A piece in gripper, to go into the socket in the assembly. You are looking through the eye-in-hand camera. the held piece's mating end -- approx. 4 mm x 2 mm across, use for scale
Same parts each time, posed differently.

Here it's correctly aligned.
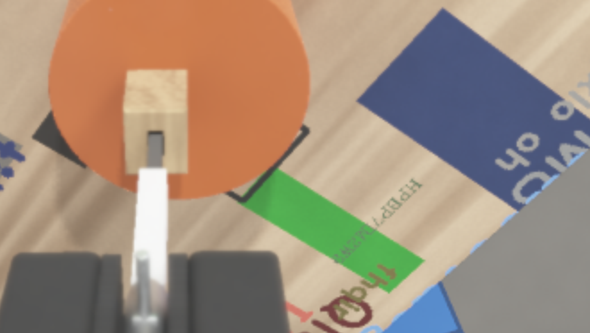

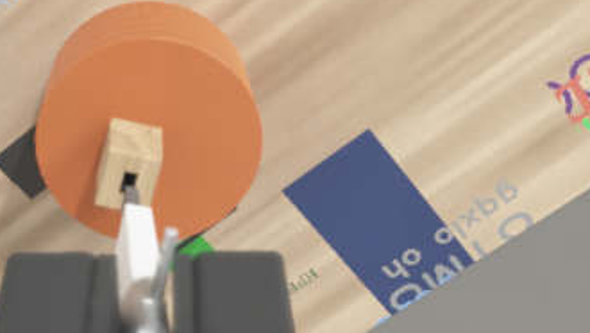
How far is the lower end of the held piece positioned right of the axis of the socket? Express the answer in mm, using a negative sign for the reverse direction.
+0.2

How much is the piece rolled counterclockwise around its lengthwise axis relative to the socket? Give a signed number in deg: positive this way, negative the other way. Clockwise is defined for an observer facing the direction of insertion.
+1

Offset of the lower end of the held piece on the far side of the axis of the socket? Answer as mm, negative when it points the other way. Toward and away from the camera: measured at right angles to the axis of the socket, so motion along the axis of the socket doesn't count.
-5.5

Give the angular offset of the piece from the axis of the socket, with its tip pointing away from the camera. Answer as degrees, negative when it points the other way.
+8

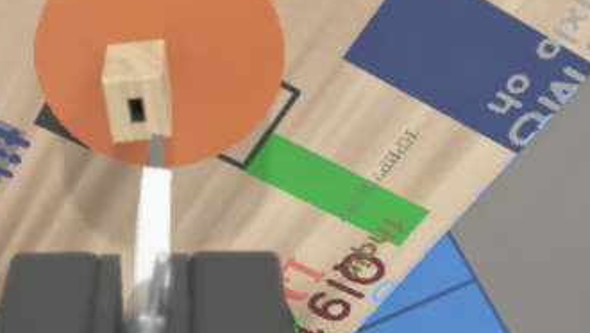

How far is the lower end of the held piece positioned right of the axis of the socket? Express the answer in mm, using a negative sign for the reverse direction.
+3.3

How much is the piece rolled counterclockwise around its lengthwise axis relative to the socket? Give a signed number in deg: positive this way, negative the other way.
-15

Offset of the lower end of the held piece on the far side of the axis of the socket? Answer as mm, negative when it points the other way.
+1.1

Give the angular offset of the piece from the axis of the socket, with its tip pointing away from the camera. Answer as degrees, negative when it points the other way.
0
